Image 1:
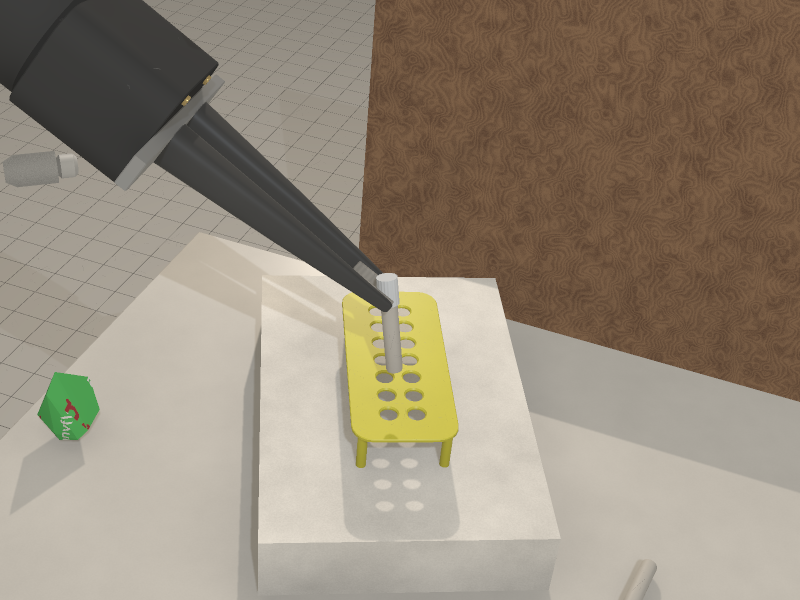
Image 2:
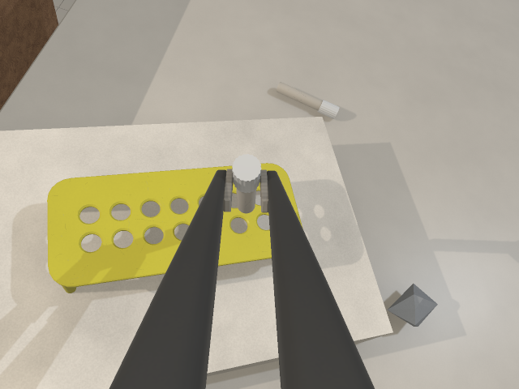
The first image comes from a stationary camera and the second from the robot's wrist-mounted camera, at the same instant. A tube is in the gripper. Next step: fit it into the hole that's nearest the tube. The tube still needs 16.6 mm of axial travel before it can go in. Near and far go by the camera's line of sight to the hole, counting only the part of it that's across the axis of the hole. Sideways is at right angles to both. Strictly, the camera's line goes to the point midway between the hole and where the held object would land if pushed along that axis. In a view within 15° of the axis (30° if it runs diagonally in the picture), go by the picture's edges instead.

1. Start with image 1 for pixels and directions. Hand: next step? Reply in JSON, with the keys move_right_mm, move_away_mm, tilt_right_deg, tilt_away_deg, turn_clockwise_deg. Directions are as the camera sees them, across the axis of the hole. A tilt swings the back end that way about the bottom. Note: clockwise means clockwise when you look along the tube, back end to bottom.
{"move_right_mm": -2.6, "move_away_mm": 0.2, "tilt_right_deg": 9, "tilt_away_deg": -12, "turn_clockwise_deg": 0}

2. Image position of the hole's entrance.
(386, 394)

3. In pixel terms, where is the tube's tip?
(394, 369)

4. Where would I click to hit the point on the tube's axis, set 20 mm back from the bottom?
(391, 333)

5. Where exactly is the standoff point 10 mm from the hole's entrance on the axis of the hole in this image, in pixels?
(388, 379)

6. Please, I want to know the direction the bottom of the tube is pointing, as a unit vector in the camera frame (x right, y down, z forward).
[0.07, 0.90, 0.42]

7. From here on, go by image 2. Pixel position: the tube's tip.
(246, 205)

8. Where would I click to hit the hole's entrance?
(239, 224)

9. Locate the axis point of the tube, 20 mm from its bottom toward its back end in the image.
(246, 192)

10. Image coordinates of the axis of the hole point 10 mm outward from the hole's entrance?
(243, 216)

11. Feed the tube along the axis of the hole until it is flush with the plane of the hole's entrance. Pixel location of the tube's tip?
(239, 219)

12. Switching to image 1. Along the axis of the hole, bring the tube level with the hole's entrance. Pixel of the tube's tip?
(392, 395)
